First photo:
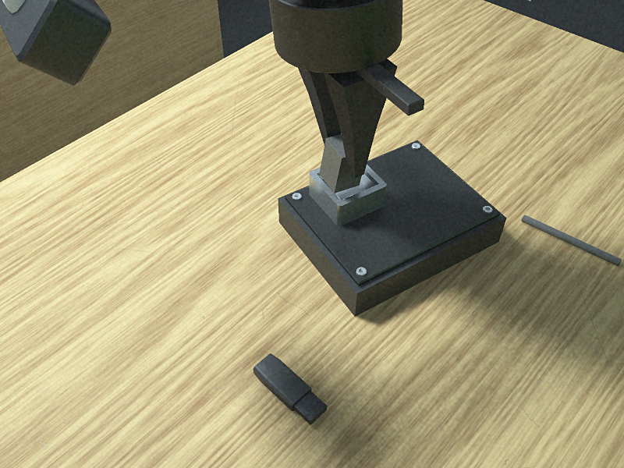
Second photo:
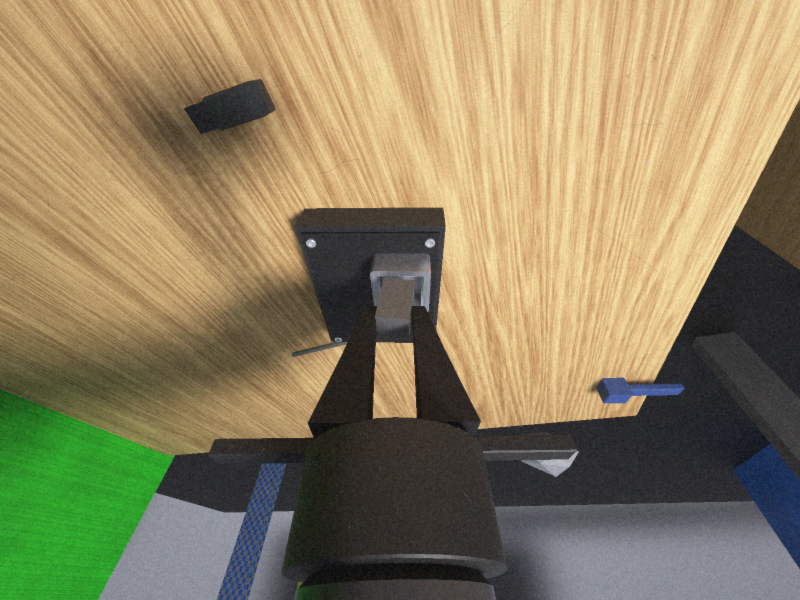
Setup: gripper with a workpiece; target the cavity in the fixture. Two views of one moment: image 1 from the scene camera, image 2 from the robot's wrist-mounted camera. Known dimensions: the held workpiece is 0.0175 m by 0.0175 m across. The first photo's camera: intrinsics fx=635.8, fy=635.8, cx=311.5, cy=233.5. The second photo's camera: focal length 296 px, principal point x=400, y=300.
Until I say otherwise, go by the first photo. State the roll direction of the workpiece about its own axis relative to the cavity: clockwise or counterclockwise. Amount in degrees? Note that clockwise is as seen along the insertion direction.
Clockwise, 2°
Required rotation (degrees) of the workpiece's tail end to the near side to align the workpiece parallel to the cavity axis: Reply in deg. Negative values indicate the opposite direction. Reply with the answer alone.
-1
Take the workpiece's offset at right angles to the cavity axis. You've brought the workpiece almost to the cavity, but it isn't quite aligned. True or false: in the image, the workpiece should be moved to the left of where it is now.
False
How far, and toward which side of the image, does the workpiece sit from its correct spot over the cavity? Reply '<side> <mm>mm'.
left 5mm
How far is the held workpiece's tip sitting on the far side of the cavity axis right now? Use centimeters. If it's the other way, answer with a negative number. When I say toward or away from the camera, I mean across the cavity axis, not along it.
-0.4
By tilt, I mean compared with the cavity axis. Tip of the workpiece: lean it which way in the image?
Right
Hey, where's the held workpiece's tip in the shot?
x=339, y=179
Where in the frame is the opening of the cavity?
x=347, y=178
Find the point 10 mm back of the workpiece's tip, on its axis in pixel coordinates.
x=341, y=167
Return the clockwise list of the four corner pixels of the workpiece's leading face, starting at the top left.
x=319, y=173, x=344, y=166, x=359, y=185, x=334, y=193
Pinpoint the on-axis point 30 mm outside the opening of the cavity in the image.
x=349, y=139
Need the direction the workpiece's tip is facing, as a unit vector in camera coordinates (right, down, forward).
[-0.13, 0.65, 0.75]
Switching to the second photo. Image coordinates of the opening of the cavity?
x=401, y=293
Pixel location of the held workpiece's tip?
x=399, y=288
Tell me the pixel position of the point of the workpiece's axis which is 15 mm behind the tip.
x=395, y=309
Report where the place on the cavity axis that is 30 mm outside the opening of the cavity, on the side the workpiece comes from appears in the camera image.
x=399, y=332
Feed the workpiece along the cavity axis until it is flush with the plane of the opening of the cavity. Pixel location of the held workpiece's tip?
x=399, y=285
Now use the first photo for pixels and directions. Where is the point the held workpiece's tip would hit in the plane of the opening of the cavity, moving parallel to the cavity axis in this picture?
x=338, y=183
